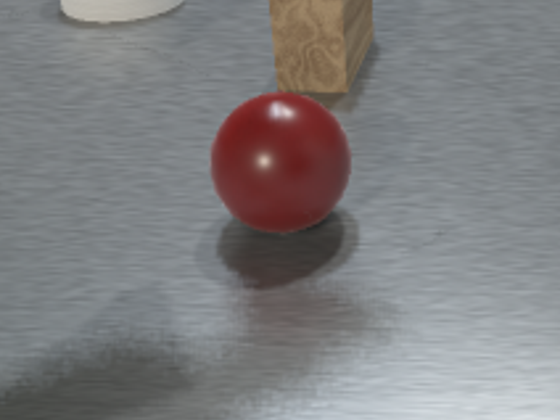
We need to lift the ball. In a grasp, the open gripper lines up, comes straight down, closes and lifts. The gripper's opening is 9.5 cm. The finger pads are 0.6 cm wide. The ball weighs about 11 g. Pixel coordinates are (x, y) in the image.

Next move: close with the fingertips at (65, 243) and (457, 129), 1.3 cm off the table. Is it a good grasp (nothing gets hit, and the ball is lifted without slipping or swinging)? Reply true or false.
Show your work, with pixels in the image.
Way in: clear.
The fingers overlap it by 1.9 cm from their tips.
Width at the pads: 3.1 cm
Once gripped, the pads press on it head-on.
Weight: about 11 g
Center of mass: (281, 162), 0.3 cm horizontally from the middle of where it's gripped
The pads can hold that.
Answer: true
